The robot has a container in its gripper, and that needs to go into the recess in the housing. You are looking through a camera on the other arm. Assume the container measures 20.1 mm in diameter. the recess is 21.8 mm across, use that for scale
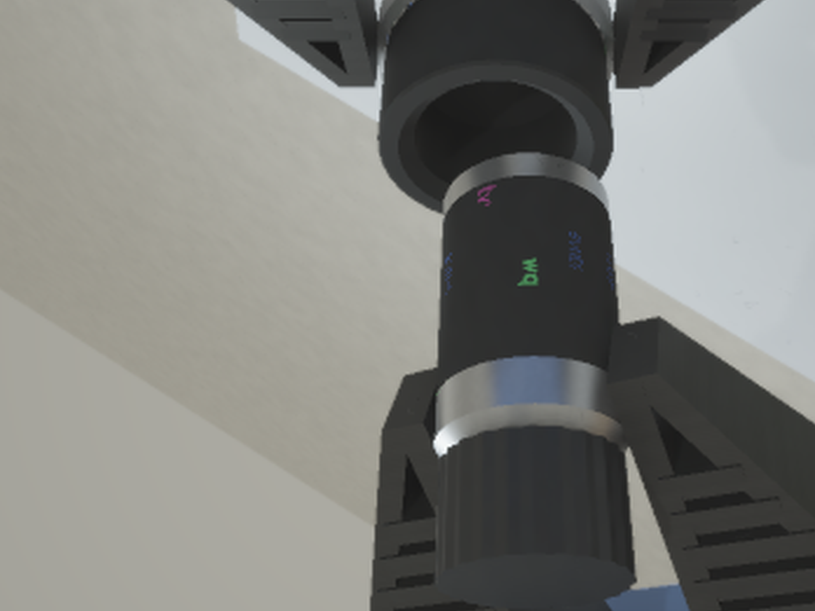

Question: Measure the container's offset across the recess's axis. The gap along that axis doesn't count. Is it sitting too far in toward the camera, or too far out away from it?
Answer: Too far in toward the camera
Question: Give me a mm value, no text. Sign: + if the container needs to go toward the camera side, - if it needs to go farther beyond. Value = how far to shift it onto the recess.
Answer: -3.6
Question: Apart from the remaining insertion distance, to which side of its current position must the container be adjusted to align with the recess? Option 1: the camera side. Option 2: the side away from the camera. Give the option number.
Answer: 2
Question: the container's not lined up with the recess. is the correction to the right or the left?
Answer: to the left
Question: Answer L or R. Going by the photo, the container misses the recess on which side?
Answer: R
